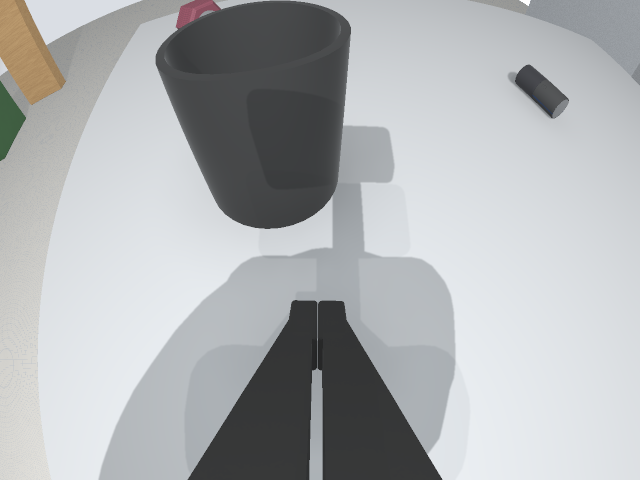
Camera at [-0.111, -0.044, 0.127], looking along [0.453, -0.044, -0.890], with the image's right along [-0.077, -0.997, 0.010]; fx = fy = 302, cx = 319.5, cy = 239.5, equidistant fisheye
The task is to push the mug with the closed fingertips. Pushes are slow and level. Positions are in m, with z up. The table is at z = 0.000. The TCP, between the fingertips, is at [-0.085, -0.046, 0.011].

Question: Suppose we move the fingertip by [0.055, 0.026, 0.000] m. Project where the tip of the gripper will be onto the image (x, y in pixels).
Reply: [254, 203]

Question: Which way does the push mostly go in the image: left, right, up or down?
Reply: up

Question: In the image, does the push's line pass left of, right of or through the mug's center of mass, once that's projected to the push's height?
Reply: Left of it

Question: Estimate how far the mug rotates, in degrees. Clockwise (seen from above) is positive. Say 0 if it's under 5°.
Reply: 8

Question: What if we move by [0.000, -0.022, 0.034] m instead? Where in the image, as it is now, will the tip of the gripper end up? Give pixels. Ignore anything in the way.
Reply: [392, 284]

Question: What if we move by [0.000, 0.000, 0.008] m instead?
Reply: [317, 311]

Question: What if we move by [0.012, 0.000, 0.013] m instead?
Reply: [315, 276]

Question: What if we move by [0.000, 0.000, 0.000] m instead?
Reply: [318, 316]

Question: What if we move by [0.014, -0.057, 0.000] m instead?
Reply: [444, 270]
